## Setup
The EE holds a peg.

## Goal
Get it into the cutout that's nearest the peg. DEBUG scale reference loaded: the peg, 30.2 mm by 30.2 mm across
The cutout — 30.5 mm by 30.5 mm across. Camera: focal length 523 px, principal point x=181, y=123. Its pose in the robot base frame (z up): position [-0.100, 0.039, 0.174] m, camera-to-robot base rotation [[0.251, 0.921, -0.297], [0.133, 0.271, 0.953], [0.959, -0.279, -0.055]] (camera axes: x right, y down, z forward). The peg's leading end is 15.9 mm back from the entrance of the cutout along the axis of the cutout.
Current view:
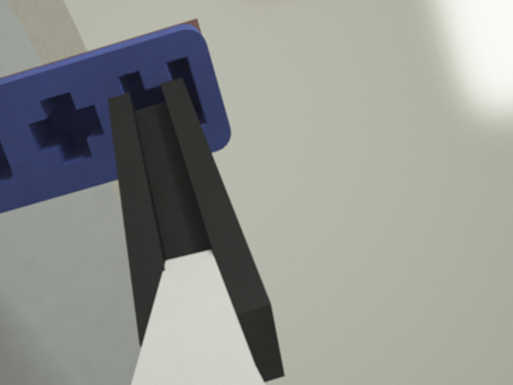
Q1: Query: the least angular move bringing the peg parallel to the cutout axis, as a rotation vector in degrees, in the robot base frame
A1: [4, 2, -21]
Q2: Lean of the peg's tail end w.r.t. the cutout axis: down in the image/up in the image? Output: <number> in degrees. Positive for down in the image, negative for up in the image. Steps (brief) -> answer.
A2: Leading end at x=154, y=119
50 mm back along its center line: x=175, y=199
If it were straight, that would be at x=147, y=154
The difference has a component of 48.4 px down in the image
At about 2.96 px/mm, that's 48.4 / 2.96 = 16.4 mm
Its tail end leans asin(16.4 / 50) = 19° that way, so its leading end points up in the image
Final answer: 19
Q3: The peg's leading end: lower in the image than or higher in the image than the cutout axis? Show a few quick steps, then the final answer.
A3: Leading end at x=154, y=119, cutout at x=162, y=100
Gap along the axis ≈ 15.9 mm
Pushed straight in, it lands at x=155, y=110
Its miss has a component of 10.0 px down in the image
Scale that way ≈ 2.25 px/mm
Offset = 10.0 / 2.25 = 4.4 mm
Final answer: Lower
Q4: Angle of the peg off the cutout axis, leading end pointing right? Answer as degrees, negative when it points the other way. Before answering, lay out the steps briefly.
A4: Leading end at x=154, y=119
50 mm back along its center line: x=175, y=199
If it were straight, that would be at x=147, y=154
The difference has a component of 26.4 px right
At about 3.11 px/mm, that's 26.4 / 3.11 = 8.5 mm
Its tail end leans asin(8.5 / 50) = 10° that way, so its leading end points left
Final answer: -10
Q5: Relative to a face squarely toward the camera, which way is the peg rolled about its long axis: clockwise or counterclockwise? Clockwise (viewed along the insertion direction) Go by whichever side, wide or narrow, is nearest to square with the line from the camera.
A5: Counterclockwise
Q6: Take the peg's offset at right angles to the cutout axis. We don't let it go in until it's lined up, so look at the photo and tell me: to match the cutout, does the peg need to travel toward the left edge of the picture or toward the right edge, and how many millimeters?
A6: Toward the right edge, 3.3 mm
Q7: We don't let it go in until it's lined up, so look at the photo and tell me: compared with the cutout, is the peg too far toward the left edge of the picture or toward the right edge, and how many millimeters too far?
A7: Toward the left edge, 3.3 mm
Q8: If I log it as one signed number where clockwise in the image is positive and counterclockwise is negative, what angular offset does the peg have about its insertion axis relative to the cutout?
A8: 2°
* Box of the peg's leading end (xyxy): [109, 79, 195, 155]
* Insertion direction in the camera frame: [-0.01, -0.23, 0.97]
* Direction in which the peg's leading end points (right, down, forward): [-0.18, -0.53, 0.83]
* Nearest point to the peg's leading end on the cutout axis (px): x=162, y=108
